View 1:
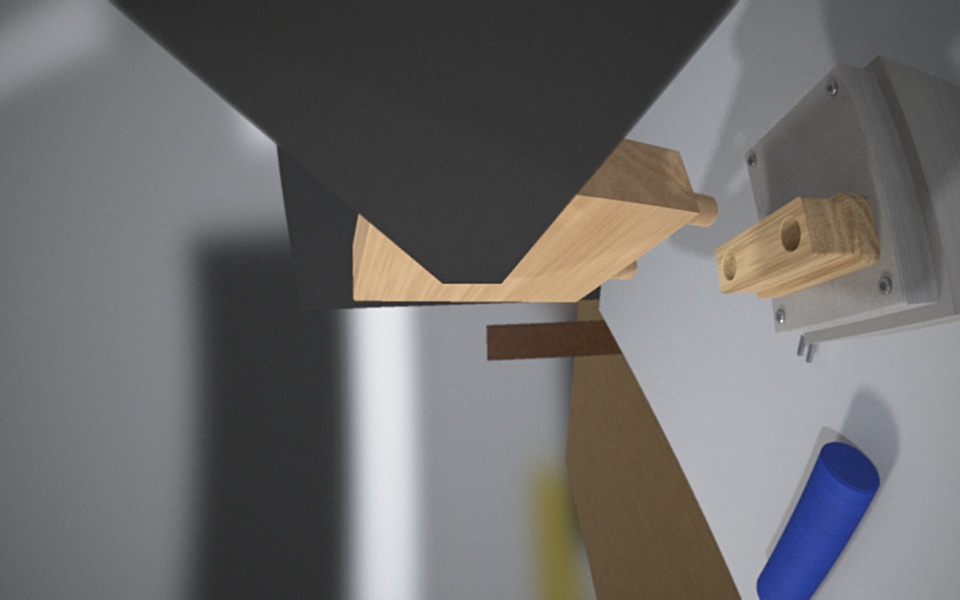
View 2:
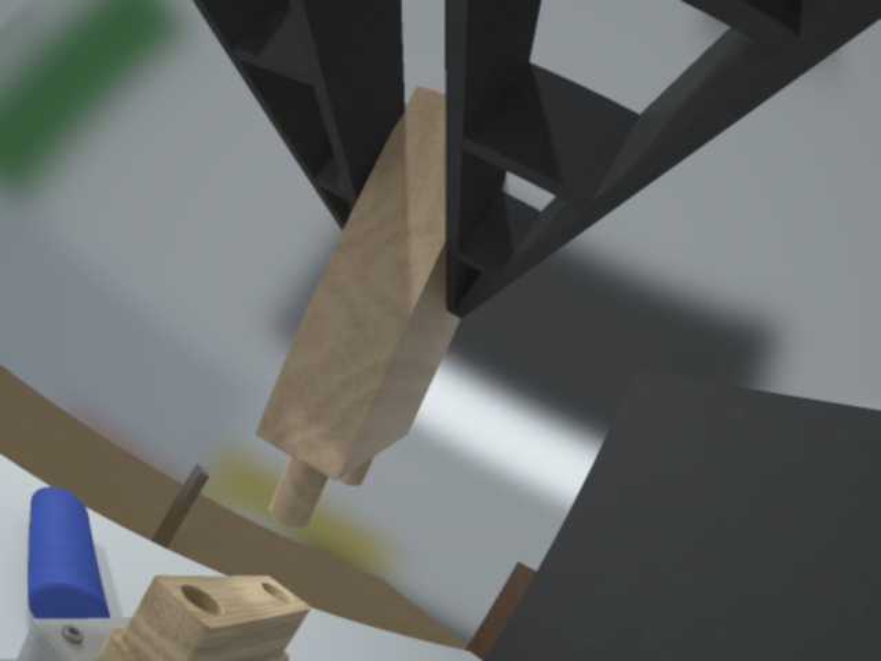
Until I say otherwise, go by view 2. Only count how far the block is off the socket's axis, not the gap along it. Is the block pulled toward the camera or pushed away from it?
pulled
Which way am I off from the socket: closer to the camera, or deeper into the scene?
Closer to the camera.
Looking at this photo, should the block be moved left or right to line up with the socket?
It should be moved left.
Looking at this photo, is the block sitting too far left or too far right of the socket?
It's sitting too far right.
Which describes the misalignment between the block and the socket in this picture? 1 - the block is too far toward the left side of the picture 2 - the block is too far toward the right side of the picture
2
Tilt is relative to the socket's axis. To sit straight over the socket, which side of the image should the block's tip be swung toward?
Left
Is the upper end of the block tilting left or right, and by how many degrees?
Left, 8 degrees
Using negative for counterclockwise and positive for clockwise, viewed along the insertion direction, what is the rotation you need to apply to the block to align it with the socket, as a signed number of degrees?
+9°
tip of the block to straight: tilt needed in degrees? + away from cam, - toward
-18°
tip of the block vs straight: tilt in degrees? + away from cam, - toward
+18°
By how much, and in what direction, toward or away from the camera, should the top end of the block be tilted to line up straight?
18° away from the camera
